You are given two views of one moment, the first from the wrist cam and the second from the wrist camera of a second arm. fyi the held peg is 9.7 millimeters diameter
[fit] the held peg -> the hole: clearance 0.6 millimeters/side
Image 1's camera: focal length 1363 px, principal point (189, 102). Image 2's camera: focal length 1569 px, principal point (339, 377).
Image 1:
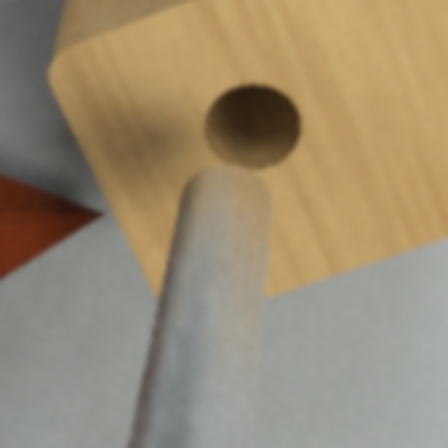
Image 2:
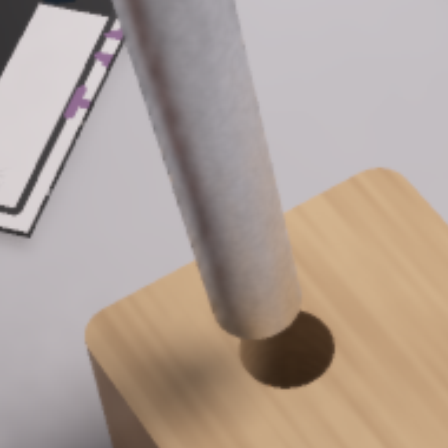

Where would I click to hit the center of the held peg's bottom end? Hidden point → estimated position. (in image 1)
(227, 200)
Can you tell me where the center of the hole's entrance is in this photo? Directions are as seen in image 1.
(252, 127)
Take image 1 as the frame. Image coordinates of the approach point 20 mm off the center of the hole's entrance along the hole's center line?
(260, 221)
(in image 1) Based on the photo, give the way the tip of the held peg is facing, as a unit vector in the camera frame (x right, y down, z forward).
[0.10, -0.45, 0.89]
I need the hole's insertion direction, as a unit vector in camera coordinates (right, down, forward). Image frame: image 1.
[0.00, -0.44, 0.90]
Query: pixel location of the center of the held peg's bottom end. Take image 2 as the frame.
(258, 306)
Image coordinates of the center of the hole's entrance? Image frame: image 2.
(286, 348)
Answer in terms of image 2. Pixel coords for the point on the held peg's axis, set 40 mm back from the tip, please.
(187, 47)
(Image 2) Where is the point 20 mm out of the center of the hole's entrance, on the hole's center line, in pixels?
(279, 240)
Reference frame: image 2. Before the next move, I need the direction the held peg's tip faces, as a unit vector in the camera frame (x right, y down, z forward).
[0.11, 0.51, 0.85]
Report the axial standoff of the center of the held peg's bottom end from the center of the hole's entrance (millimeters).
12 mm
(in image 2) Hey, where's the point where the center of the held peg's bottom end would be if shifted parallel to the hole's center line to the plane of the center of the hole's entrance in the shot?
(263, 368)
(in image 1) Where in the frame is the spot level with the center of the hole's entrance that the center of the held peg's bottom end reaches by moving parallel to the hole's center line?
(224, 145)
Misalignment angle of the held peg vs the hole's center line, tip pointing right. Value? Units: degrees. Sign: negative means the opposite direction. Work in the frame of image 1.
6
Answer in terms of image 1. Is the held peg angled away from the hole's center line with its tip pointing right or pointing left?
right
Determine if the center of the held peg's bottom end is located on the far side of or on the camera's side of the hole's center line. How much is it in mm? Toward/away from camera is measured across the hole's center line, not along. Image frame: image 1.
far side, 2 mm
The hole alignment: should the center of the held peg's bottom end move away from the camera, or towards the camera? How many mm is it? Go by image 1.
towards, 2 mm
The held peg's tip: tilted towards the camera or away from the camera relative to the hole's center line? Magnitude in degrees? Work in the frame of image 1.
0°
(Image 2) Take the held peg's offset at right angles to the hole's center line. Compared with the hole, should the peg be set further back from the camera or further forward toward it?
Further back
